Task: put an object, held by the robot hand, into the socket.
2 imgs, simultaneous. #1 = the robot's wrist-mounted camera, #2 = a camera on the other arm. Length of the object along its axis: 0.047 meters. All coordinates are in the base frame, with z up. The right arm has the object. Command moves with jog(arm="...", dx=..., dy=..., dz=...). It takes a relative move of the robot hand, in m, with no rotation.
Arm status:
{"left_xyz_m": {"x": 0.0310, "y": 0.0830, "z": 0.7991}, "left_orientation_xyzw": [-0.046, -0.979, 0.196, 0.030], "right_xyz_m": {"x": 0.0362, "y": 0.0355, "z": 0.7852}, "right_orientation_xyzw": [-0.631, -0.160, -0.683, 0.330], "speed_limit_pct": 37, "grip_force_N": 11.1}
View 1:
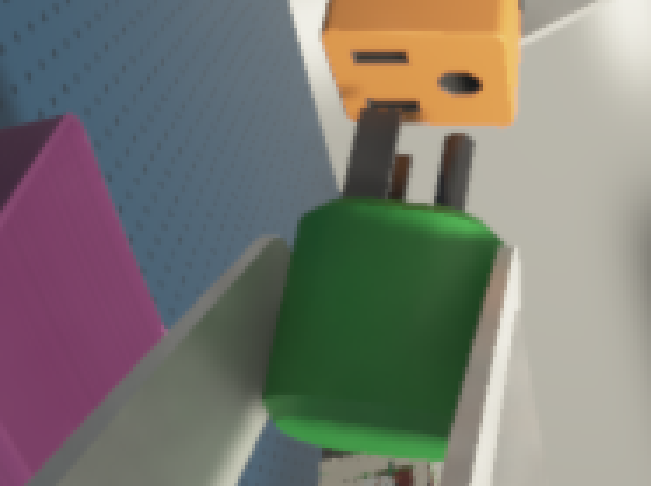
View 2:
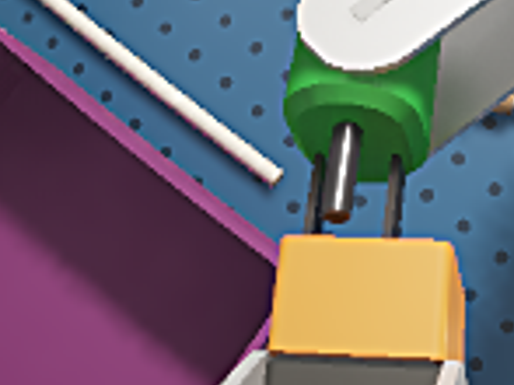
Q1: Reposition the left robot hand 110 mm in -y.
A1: jog(arm="left", dx=0.0000, dy=-0.1100, dz=0.0000)
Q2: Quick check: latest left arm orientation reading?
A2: [-0.046, -0.979, 0.196, 0.030]
